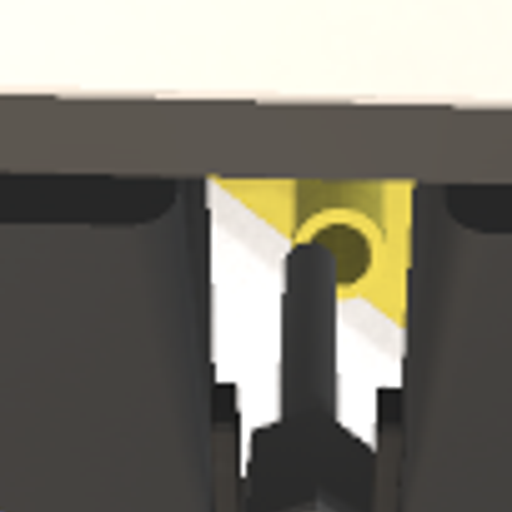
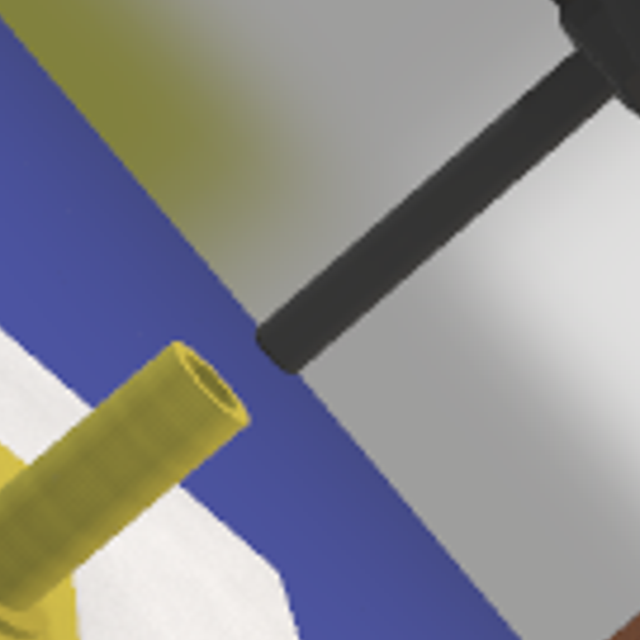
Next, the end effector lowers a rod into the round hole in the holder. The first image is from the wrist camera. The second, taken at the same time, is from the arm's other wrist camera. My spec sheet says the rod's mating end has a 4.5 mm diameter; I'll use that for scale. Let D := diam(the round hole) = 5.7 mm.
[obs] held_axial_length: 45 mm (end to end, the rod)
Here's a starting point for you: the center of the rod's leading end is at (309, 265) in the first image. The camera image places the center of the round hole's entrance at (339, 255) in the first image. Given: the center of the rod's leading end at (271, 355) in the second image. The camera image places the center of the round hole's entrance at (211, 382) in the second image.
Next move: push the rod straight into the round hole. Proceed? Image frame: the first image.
No. Move the rod 2.5 mm to the right and 1.6 mm away from the viewer. Then slide it straight in.
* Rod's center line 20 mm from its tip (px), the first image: (308, 382)
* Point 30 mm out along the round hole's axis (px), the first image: (341, 441)
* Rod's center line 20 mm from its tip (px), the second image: (473, 179)
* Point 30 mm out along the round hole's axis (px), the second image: (512, 126)
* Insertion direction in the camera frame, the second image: [-0.77, 0.64, 0.02]
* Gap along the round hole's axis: 5.2 mm
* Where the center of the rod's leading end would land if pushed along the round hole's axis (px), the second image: (218, 400)
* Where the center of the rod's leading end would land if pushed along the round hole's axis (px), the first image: (310, 237)
